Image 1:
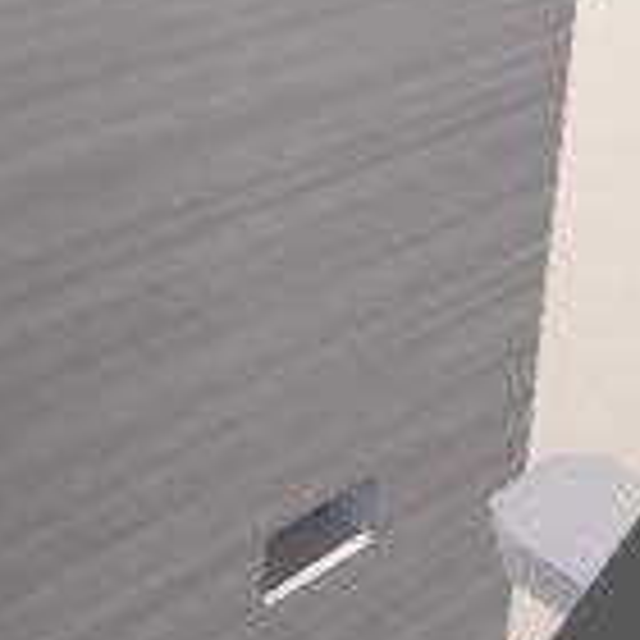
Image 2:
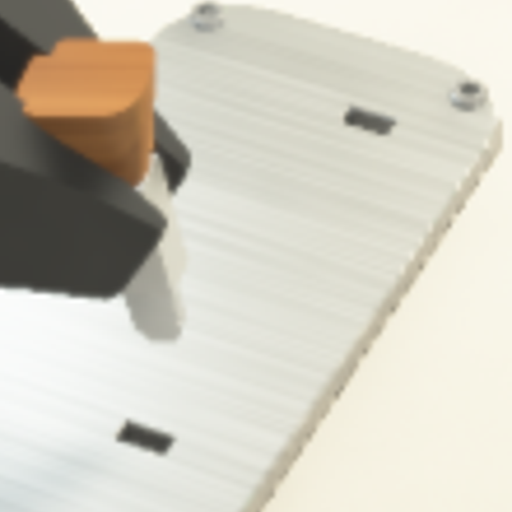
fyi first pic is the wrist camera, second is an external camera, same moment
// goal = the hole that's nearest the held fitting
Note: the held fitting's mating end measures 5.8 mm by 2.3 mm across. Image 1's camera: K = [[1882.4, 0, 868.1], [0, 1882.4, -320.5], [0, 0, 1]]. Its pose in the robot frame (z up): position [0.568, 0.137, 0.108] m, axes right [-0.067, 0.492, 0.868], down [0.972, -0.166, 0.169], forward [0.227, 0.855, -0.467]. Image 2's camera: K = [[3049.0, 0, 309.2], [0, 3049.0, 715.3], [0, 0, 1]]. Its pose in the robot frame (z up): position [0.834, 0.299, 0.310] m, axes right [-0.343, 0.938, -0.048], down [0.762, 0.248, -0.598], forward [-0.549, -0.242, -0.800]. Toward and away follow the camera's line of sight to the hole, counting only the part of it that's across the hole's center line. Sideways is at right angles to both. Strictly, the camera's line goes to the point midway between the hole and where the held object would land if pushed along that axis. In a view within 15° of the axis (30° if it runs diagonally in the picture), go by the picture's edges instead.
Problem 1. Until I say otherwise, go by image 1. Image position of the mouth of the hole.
[321, 538]
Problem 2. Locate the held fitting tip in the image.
[520, 489]
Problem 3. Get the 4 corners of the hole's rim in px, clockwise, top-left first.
[271, 540], [373, 479], [368, 536], [265, 600]
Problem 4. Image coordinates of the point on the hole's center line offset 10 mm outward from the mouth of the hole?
[494, 628]
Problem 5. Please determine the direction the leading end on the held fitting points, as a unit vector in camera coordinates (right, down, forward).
[-0.78, -0.17, 0.60]
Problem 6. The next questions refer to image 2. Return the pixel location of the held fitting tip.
[165, 338]
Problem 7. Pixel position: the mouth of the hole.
[144, 437]
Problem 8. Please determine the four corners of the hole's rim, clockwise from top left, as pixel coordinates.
[126, 421], [174, 438], [162, 454], [114, 437]
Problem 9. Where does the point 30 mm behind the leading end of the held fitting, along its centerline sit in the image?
[100, 126]
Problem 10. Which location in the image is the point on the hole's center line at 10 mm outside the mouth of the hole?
[136, 377]
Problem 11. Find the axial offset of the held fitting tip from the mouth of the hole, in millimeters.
10.3 mm
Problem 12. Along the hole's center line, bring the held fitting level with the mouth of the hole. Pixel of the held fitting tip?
[173, 401]
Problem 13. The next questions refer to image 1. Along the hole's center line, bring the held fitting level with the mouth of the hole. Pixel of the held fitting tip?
[338, 403]
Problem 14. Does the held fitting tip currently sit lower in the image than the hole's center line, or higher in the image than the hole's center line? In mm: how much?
Higher, 5.1 mm
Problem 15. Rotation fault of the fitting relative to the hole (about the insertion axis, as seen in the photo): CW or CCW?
CCW
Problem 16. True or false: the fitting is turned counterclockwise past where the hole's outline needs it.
True
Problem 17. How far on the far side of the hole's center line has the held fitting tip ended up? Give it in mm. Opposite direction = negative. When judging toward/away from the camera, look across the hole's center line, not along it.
-3.7
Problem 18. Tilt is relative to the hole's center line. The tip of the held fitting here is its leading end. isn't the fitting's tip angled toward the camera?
no
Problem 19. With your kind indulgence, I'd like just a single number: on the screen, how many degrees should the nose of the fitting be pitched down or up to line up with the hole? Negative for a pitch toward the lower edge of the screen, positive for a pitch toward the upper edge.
-6°
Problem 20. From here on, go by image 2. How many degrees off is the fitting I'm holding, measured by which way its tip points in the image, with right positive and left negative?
8°
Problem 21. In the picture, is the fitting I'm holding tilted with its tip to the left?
No
